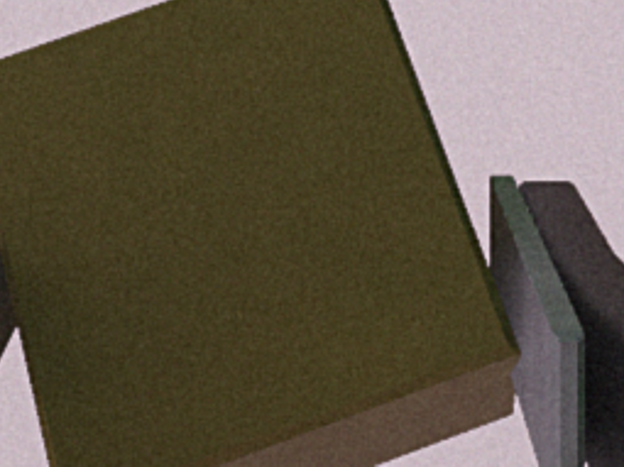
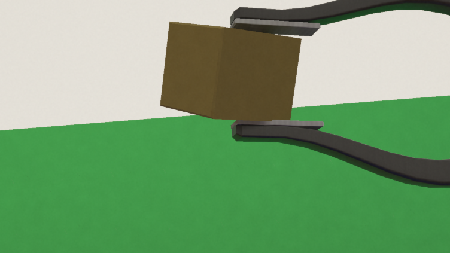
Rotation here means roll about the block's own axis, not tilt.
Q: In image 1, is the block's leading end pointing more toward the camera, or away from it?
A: Away
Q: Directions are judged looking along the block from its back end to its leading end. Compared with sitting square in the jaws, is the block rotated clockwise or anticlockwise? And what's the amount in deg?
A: Anticlockwise, 18 deg
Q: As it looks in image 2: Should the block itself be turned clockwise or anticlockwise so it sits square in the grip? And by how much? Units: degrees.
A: Anticlockwise, 18 deg
